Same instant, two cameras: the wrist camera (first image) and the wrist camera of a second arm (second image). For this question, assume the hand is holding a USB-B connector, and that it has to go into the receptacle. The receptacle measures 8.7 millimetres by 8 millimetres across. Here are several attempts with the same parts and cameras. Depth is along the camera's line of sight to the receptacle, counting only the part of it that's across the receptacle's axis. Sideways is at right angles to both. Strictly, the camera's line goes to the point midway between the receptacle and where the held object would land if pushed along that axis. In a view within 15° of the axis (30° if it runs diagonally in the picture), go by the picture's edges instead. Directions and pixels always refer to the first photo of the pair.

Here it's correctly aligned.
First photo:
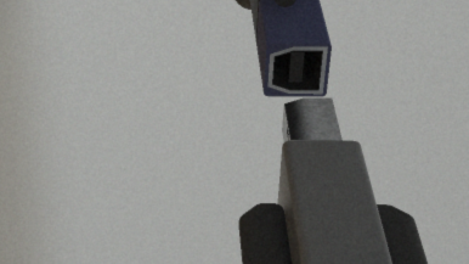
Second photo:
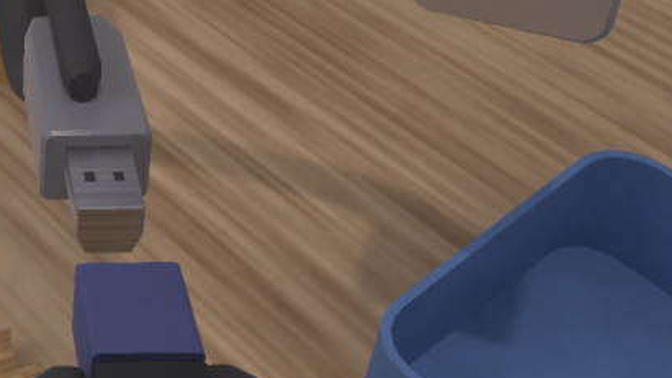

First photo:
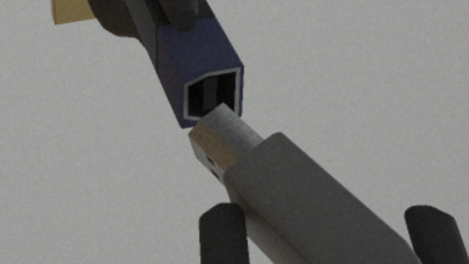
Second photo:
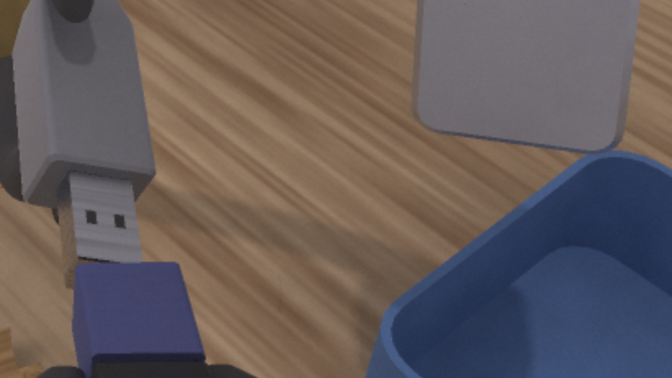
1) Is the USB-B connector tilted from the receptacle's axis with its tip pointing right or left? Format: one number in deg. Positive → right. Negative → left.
-17

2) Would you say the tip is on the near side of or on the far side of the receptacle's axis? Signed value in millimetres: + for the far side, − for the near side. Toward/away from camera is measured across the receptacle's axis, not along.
1

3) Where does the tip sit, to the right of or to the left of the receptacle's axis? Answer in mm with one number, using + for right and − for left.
-3

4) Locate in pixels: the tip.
(209, 131)

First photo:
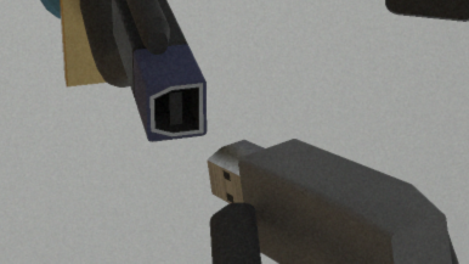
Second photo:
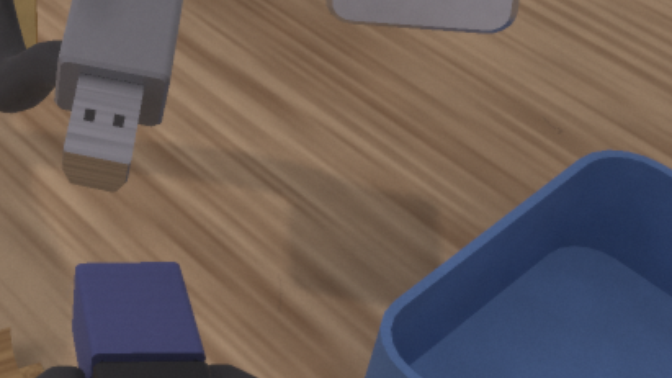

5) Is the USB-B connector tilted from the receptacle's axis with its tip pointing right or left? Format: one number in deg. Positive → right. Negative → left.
-23

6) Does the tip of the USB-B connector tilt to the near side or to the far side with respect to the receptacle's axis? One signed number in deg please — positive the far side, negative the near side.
10

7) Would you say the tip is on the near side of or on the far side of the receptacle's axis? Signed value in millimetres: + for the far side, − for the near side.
3

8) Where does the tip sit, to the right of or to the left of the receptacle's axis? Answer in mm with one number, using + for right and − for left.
4

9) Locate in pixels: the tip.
(227, 169)

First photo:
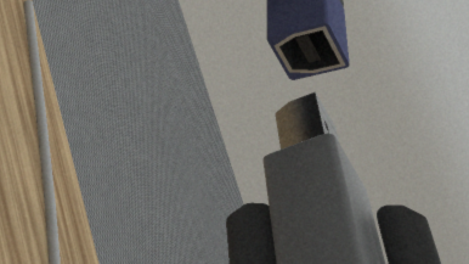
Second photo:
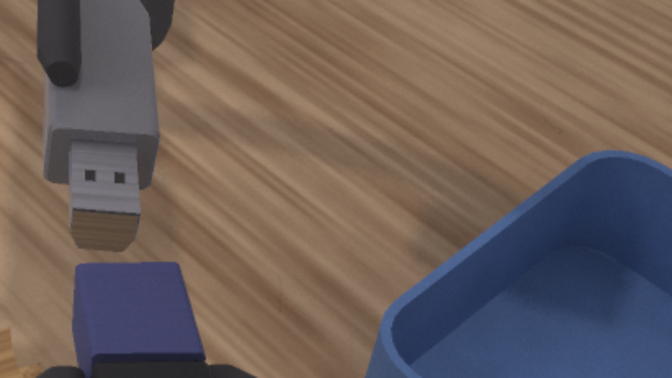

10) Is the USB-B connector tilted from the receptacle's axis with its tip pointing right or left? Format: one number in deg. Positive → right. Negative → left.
-6

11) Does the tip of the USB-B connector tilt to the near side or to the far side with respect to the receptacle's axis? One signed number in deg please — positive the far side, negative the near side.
8

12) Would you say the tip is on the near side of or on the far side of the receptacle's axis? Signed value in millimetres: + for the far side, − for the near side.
1

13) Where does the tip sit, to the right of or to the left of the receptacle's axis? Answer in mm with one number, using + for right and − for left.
-1

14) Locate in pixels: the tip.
(303, 116)
